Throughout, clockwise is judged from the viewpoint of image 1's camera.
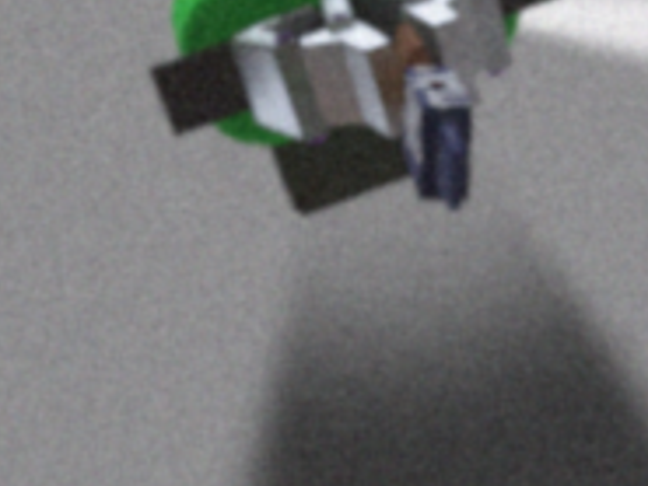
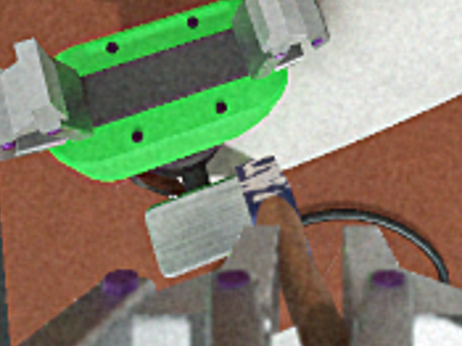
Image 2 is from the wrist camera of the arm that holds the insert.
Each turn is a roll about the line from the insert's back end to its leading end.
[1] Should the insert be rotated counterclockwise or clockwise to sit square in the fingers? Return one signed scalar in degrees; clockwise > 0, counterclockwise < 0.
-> -17
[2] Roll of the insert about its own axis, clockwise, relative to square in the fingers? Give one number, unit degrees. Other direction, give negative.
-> 17
